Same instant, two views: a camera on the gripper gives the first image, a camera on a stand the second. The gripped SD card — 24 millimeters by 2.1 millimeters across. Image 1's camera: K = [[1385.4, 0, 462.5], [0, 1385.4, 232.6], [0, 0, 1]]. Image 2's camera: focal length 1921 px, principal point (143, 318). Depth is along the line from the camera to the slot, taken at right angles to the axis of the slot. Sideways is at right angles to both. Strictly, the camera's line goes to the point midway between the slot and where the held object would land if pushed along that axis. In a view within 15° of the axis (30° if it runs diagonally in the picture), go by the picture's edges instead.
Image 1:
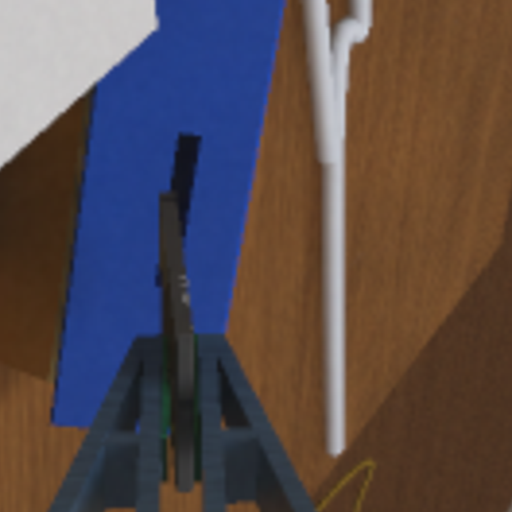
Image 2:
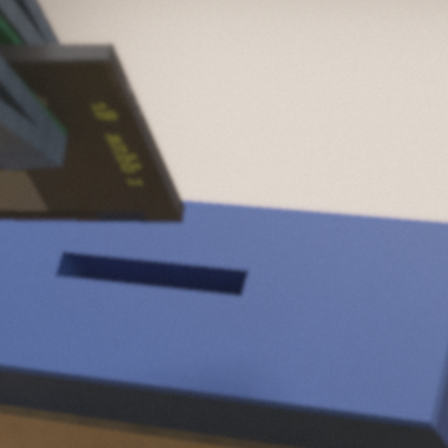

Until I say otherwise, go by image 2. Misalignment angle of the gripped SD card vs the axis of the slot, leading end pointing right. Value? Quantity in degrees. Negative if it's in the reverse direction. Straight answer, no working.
-9
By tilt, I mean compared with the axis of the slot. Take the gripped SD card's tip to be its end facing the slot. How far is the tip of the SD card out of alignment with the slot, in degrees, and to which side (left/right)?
9 degrees, left
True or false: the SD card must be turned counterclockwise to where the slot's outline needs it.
False
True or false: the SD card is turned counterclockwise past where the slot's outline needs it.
True
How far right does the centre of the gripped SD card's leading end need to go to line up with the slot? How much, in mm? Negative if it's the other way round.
1.1
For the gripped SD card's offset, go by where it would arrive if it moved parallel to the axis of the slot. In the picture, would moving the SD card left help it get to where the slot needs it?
No
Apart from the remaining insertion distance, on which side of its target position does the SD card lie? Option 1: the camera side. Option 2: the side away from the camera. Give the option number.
1
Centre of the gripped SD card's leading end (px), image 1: (167, 266)
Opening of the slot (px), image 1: (177, 212)
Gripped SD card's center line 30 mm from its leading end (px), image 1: (183, 406)
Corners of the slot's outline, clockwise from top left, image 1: (178, 132), (201, 135), (176, 289), (154, 286)
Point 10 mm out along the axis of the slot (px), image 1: (177, 240)
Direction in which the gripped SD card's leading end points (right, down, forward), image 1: [-0.24, -0.53, 0.81]
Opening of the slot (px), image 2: (149, 273)
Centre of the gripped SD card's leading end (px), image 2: (80, 214)
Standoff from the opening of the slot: 19.3 mm
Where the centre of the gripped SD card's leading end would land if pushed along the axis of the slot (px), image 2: (147, 283)
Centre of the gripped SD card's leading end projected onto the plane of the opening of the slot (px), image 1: (168, 211)
